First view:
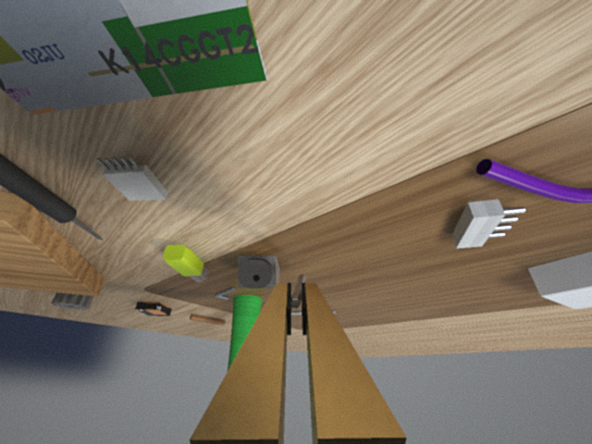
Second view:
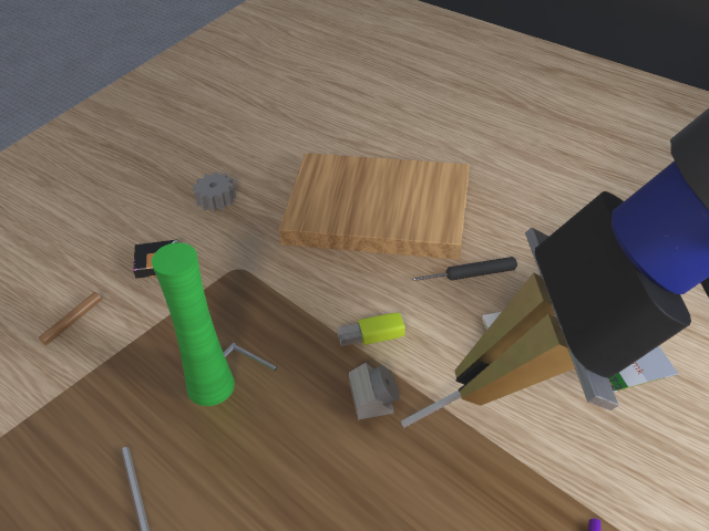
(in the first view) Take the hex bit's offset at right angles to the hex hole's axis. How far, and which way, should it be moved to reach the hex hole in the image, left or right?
32.3 mm left

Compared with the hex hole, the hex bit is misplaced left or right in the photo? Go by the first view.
Right

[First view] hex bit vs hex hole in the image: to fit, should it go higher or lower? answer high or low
low
